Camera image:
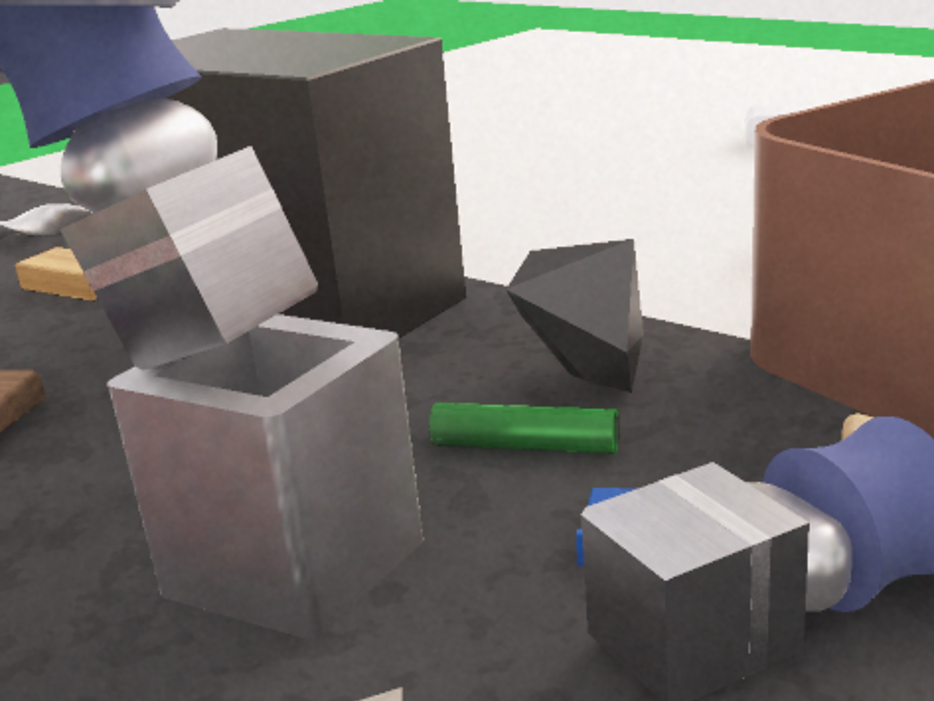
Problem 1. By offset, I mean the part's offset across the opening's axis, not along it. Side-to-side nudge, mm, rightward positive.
3.6 mm
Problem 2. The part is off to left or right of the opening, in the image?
Left
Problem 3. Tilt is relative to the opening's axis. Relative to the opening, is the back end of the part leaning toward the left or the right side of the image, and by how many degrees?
Toward the left side, 16.2 degrees
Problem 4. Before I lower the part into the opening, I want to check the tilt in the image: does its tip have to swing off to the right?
No
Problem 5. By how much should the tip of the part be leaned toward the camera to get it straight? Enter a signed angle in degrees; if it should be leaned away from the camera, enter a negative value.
-14.4°
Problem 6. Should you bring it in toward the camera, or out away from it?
In toward the camera
